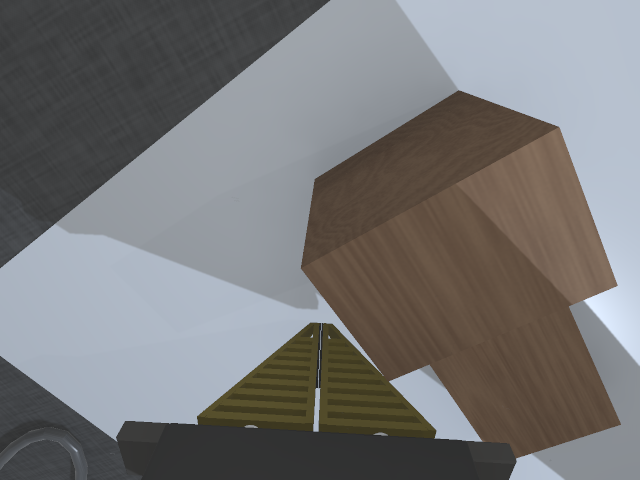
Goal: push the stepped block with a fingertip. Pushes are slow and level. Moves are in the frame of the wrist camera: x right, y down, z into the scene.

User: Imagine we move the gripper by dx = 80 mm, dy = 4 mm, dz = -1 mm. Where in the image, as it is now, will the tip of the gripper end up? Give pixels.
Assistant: (515, 337)

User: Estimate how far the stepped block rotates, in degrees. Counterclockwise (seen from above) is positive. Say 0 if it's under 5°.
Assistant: 31
